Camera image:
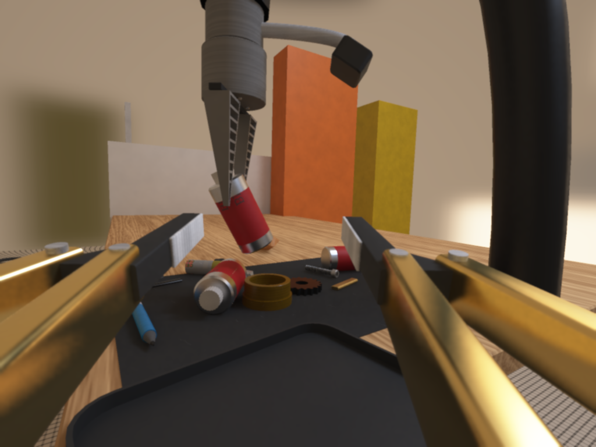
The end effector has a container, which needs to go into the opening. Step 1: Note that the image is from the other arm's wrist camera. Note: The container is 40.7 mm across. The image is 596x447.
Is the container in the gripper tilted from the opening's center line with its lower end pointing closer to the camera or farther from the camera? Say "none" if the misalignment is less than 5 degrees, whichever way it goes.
farther
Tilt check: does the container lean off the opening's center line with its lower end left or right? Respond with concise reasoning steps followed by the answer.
Lower end at [258, 245]
50 mm back along its center line: [238, 207]
If it were straight, that would be at [258, 202]
The difference has a component of 19.9 px left
At about 0.89 px/mm, that's 19.9 / 0.89 = 22.4 mm
Its top leans asin(22.4 / 50) = 27° that way, so its lower end points right
=> right
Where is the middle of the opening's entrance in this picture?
[267, 279]
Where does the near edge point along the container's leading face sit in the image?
[258, 250]
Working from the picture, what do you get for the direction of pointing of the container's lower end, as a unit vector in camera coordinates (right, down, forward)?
[0.40, 0.87, 0.29]
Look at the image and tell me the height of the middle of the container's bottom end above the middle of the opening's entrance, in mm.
36.8
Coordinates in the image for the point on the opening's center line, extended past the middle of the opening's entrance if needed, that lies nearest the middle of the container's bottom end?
[268, 247]
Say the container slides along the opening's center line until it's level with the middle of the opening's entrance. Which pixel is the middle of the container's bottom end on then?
[257, 276]
